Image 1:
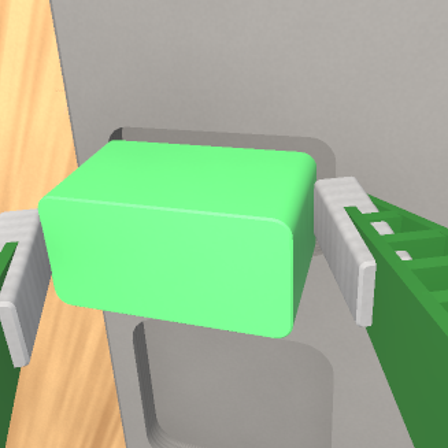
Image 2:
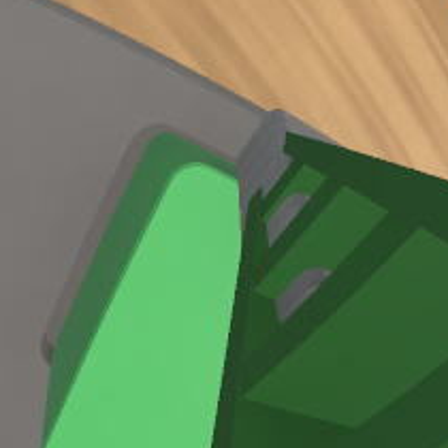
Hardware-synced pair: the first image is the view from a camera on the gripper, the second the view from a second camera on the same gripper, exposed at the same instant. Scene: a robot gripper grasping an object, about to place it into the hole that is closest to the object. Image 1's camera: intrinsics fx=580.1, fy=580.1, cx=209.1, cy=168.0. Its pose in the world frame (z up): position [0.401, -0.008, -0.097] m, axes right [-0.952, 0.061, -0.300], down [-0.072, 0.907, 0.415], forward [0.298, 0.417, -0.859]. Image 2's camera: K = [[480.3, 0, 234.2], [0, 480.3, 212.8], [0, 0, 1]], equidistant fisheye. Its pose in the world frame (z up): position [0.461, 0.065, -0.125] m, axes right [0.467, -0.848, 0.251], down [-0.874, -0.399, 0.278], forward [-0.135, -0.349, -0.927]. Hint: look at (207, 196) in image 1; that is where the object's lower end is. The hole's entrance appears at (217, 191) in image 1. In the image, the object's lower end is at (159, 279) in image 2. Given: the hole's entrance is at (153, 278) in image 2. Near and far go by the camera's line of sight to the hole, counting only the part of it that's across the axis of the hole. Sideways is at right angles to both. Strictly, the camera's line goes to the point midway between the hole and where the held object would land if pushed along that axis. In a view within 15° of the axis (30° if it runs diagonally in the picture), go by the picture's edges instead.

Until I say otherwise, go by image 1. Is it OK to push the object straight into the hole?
Yes. It's lined up and straight, so guide it straight in.
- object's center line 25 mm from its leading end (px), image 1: (161, 266)
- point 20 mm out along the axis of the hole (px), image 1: (184, 243)
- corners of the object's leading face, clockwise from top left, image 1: (103, 138), (317, 152), (315, 256), (117, 232)
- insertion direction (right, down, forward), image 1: [0.30, -0.41, 0.86]
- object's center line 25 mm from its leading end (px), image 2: (184, 367)
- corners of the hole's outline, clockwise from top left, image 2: (144, 112), (286, 185), (164, 405), (32, 361)
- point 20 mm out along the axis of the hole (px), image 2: (169, 340)
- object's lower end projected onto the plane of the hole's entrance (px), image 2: (157, 272)
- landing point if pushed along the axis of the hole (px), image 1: (211, 190)
